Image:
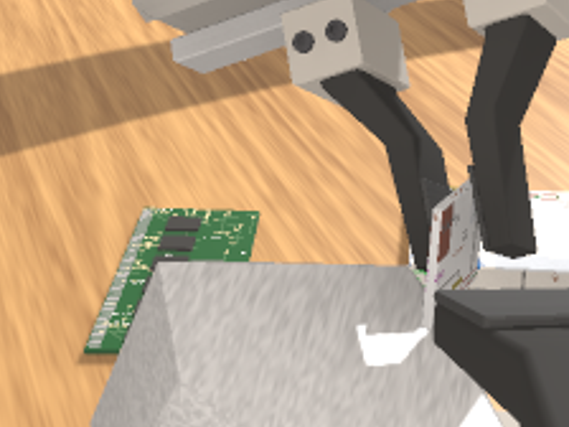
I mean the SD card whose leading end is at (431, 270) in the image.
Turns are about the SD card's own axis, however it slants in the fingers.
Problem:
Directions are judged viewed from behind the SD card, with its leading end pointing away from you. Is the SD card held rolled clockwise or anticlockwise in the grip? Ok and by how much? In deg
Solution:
anticlockwise, 26 degrees
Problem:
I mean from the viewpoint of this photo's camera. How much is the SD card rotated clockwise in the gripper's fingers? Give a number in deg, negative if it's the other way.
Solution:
26
